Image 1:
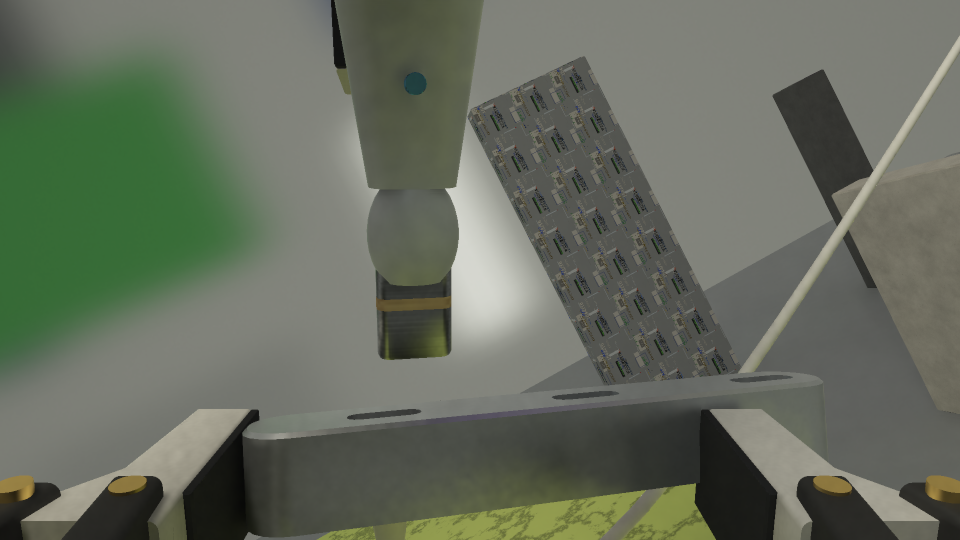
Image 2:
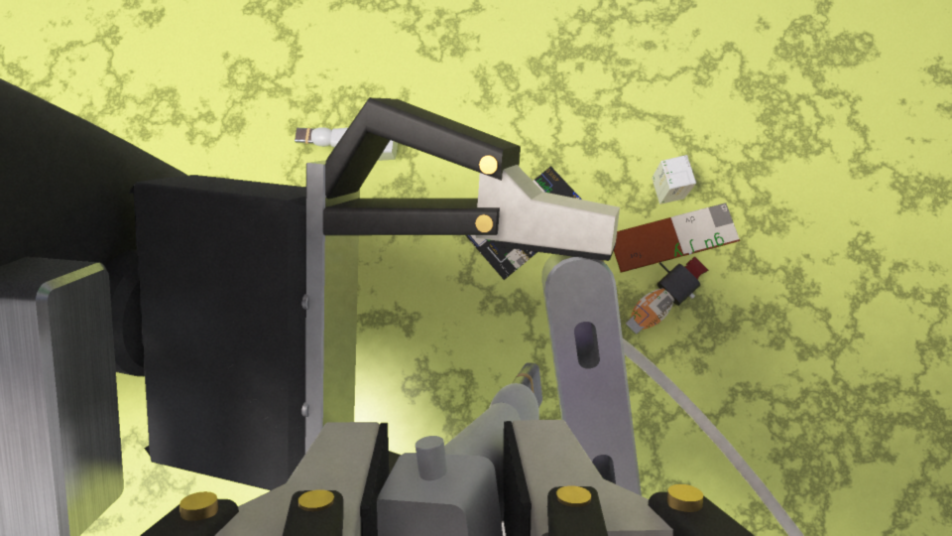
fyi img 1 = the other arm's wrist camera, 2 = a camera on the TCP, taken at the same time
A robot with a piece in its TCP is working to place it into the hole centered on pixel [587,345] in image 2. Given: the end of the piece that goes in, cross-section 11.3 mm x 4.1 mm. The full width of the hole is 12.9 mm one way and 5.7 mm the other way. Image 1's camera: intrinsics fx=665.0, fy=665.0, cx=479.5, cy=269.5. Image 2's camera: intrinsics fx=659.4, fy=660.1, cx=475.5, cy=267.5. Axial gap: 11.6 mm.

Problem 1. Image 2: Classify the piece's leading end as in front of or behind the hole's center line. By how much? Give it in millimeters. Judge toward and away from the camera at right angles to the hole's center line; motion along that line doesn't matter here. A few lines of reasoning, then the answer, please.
Image 2: tip at [533, 383], hole at [587, 345]
Image 1: tip at [414, 353], hole at [384, 414]
Let g be the gap along the axis, d the offset away from image 2's camera, and s the offset to the right in image 2
s ≈ -15.6 mm
In image 2 it looks 4.0 mm out along the axis: 0.33 g + 0.94 d + 0.13 s = 4.0
In image 1 it looks 8.8 mm out along the axis: 0.98 g + 0.03 d + 0.17 s = 8.8
Solving: g = 11.6 mm, d = 2.3 mm
=> 2.3 mm behind
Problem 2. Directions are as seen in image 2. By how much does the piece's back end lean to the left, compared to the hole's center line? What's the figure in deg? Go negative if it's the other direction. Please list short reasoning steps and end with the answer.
Tip at [533, 383]
50 mm back along its center line: [468, 492]
If it were straight, that would be at [545, 488]
The difference has a component of 77.1 px to the left
At about 5.69 px/mm, that's 77.1 / 5.69 = 13.6 mm
Its back end leans asin(13.6 / 50) = 16° that way, so its tip points to the right
=> 16
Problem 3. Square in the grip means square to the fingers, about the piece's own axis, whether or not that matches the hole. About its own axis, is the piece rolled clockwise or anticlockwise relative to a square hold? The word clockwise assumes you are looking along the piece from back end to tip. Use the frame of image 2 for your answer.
Anticlockwise
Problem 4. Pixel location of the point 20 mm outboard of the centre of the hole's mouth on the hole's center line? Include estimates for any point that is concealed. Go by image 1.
[378, 300]
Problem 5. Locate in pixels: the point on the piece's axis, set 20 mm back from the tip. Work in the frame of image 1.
[413, 226]
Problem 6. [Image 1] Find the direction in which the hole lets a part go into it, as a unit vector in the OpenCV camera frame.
[0.05, 1.00, -0.03]
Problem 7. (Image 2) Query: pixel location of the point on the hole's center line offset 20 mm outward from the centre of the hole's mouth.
[597, 371]
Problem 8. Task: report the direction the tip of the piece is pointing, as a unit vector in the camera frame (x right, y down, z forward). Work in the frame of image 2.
[0.31, -0.23, 0.92]
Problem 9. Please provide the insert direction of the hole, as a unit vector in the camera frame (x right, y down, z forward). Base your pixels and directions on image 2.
[0.04, -0.19, 0.98]
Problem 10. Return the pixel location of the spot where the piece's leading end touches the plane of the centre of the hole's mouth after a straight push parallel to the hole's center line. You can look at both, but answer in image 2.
[531, 367]
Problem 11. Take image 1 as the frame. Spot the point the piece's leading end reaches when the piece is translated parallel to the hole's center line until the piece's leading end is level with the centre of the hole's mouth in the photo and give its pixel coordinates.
[418, 429]
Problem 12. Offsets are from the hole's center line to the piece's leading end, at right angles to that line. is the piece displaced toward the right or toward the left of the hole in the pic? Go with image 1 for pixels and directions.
toward the right
